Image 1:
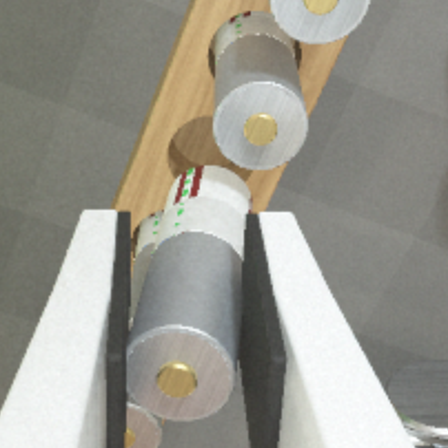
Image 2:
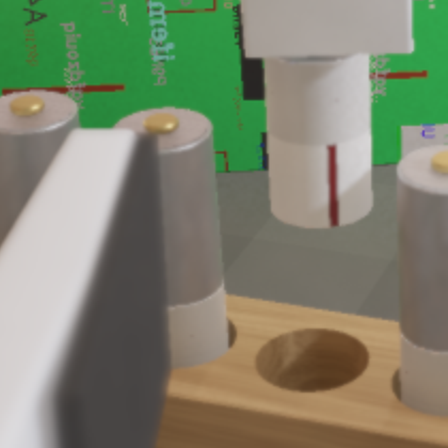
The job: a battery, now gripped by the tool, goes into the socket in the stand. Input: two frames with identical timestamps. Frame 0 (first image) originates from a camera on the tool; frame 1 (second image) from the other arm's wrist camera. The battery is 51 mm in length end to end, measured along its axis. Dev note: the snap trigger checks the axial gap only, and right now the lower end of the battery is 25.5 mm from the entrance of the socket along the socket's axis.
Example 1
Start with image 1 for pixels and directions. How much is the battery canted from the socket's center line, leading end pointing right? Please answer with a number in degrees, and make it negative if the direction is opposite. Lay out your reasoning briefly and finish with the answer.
Leading end at (210,203)
50 mm back along its center line: (177,376)
If it were straight, that would be at (204,380)
The difference has a component of 26.6 px left
At about 8.18 px/mm, that's 26.6 / 8.18 = 3.3 mm
Its rear end leans asin(3.3 / 50) = 4° that way, so its leading end points right
So: 4
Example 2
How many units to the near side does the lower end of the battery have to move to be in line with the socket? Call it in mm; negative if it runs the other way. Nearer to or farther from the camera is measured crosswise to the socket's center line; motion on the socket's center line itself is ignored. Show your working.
Image 1: leading end at (210,203), socket at (211,157)
Image 2: leading end at (321,208), socket at (312,359)
Let g be the gap along the axis, d the offset away from image 1's camera, and s the offset to the right in image 1
s ≈ 0.1 mm
In image 1 it looks 7.8 mm out along the axis: 0.39 g + 0.92 d = 7.8
In image 2 it looks 21.2 mm out along the axis: 0.83 g + 0.02 d - 0.55 s = 21.2
Solving: g = 25.7 mm, d = -2.4 mm
So: -2.4
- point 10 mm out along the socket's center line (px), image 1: (210,178)
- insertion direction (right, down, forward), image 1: [0.05, -0.47, 0.88]
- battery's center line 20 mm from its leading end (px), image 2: (317,76)
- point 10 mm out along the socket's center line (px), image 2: (309,302)
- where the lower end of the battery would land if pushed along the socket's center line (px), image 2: (328,359)
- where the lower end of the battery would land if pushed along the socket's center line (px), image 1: (212,145)
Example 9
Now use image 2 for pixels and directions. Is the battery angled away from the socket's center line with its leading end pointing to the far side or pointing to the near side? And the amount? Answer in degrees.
near side, 4 degrees
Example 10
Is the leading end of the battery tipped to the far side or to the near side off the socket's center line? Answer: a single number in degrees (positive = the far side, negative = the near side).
-4
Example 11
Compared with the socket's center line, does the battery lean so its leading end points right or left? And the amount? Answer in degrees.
left, 1 degree
